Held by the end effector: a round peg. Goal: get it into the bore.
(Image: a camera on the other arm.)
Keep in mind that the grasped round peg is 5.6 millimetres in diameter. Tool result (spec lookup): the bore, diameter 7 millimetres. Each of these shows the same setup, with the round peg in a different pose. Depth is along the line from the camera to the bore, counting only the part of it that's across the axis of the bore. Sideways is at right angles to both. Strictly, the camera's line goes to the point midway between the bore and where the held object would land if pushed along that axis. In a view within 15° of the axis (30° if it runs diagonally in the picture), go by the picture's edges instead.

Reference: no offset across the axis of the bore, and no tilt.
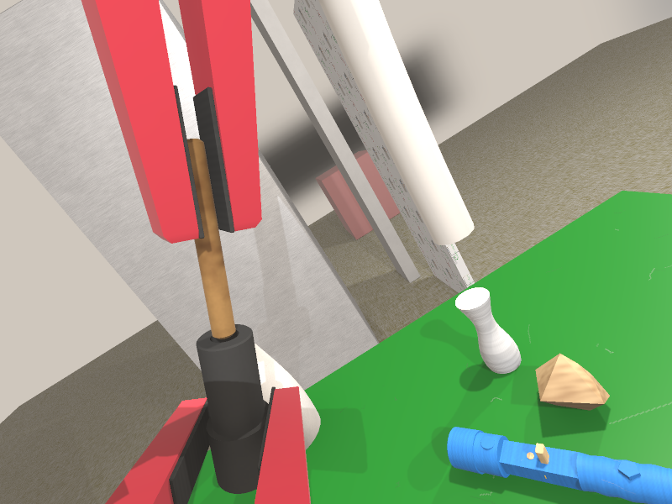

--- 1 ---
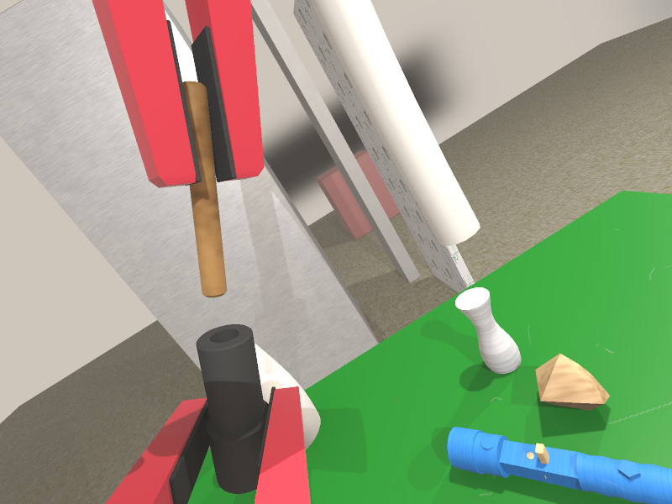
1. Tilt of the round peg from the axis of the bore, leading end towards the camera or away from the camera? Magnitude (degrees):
1° towards
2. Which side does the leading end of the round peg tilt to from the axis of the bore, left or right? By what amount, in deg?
4° left
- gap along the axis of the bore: 11.4 mm

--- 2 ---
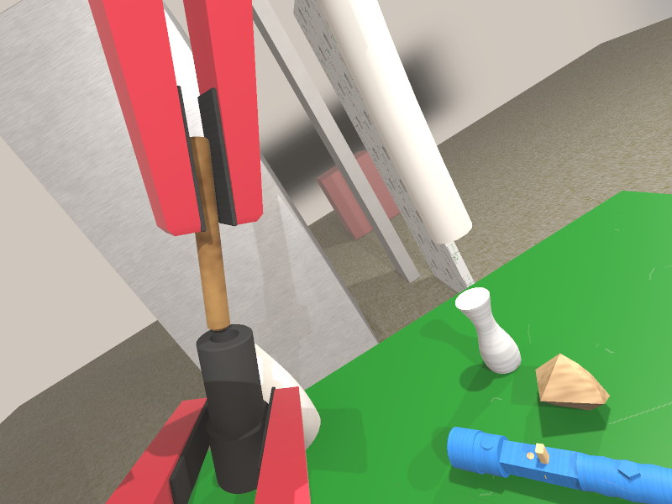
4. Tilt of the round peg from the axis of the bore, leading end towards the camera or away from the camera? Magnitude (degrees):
1° towards
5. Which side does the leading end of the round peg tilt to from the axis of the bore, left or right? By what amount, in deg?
3° left
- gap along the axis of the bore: 1.0 mm

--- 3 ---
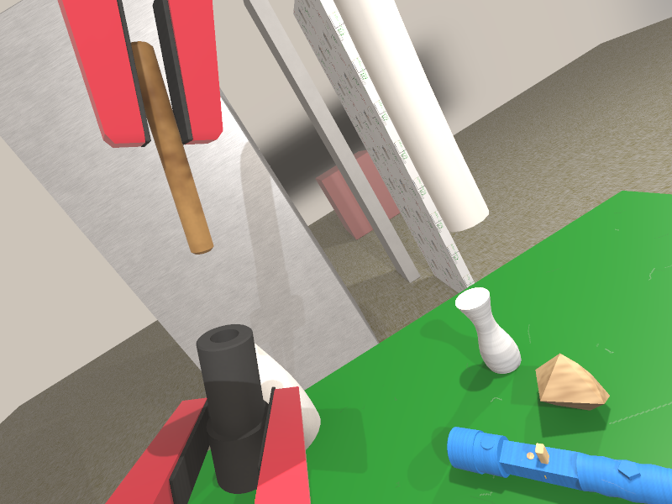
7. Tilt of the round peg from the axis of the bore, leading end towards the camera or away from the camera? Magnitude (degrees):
2° away
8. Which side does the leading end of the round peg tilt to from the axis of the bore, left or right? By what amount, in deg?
7° right
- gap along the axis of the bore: 20.5 mm

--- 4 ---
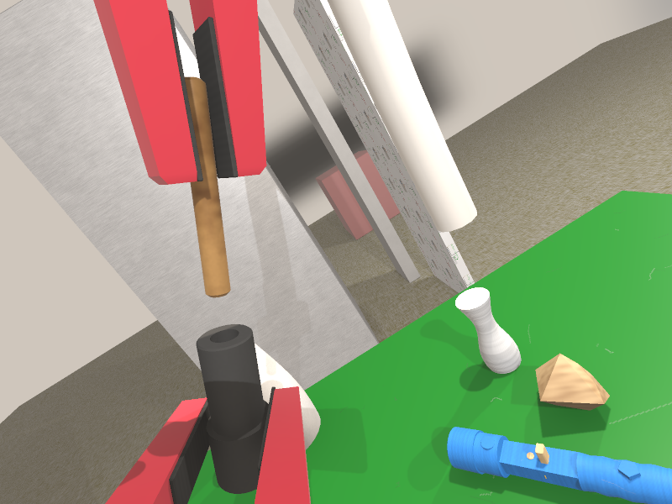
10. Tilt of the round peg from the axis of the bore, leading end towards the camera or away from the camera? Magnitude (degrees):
2° towards
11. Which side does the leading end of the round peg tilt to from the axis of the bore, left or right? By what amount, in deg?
2° left
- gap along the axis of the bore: 11.8 mm

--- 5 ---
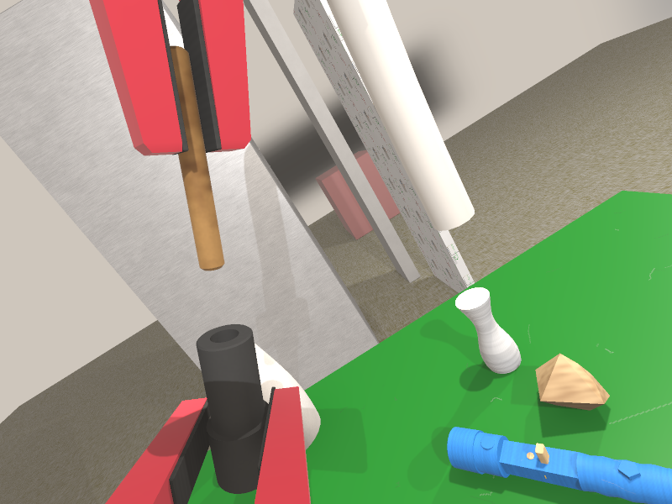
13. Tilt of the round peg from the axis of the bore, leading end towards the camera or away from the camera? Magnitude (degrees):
0°
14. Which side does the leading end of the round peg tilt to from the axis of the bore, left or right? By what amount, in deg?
0°
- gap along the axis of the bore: 17.7 mm

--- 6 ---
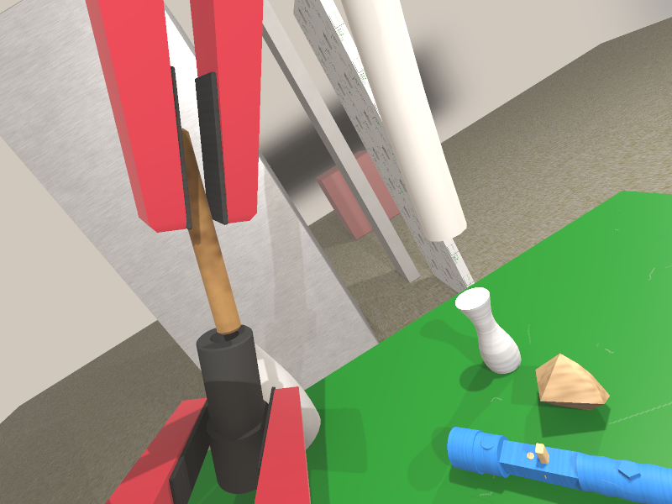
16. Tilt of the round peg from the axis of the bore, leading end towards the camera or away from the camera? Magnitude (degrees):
6° towards
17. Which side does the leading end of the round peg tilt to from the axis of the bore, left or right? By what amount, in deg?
5° right
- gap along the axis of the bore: 2.7 mm

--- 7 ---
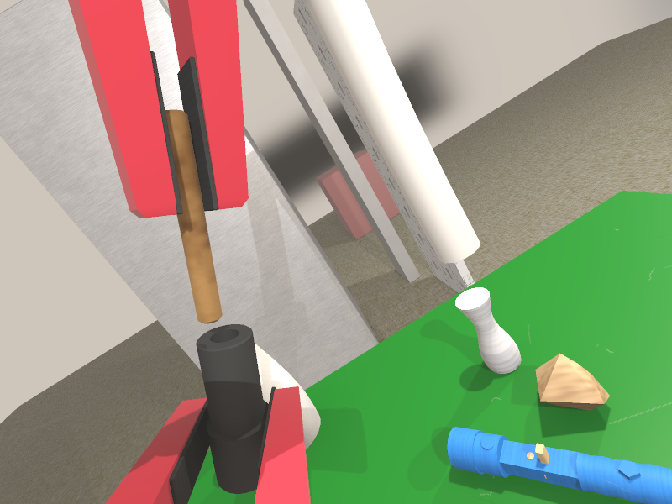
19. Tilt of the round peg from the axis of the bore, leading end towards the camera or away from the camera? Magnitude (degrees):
2° away
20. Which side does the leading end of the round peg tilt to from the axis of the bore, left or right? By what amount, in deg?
0°
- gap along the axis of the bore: 5.6 mm
